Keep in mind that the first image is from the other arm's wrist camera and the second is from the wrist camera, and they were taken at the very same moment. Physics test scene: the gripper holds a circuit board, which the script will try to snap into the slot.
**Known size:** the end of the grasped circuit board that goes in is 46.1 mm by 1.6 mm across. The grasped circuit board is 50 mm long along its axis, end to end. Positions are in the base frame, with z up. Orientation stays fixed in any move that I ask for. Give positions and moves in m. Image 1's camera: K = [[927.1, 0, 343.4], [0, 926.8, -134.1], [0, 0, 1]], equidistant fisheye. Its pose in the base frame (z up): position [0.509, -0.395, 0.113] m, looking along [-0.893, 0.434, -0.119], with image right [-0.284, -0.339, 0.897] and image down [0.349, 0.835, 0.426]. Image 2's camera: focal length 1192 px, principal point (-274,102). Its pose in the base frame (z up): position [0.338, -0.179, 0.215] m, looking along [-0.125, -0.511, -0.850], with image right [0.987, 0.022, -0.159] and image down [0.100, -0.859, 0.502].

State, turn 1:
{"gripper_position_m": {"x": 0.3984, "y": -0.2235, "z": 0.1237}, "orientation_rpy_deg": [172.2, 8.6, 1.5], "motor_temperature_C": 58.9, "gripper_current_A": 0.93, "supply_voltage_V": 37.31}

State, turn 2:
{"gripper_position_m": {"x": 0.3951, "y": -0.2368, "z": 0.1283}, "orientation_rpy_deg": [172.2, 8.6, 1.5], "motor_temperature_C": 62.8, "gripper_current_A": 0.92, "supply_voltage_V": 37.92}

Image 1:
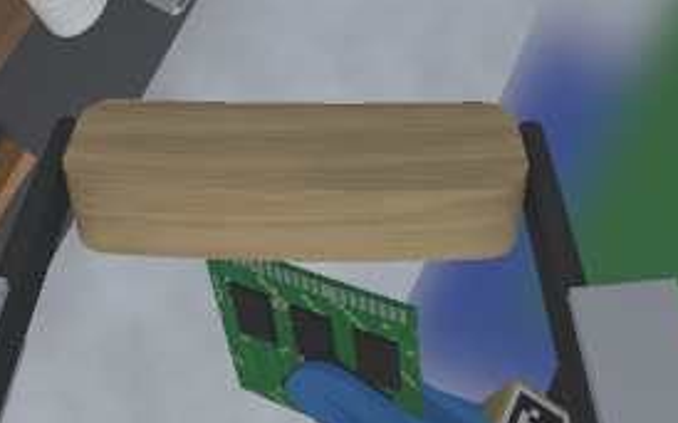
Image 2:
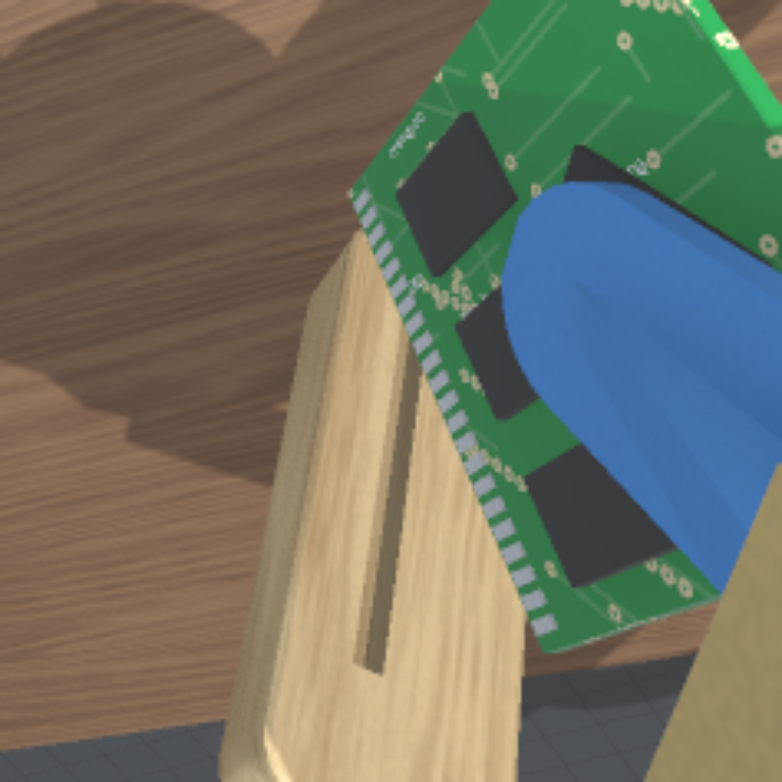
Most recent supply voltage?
37.92 V

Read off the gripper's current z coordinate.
0.1283 m

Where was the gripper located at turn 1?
{"x": 0.3984, "y": -0.2235, "z": 0.1237}

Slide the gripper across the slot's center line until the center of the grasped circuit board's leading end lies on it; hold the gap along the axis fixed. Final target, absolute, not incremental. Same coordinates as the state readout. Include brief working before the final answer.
Now at {"x": 0.3951, "y": -0.2368, "z": 0.1283}
Move by {"x": 0.0032, "y": 0.0006, "z": -0.0016}
x: 0.3951 + 0.0032 = 0.3983
y: -0.2368 + 0.0006 = -0.2362
z: 0.1283 - 0.0016 = 0.1267
=> {"x": 0.3983, "y": -0.2362, "z": 0.1267}
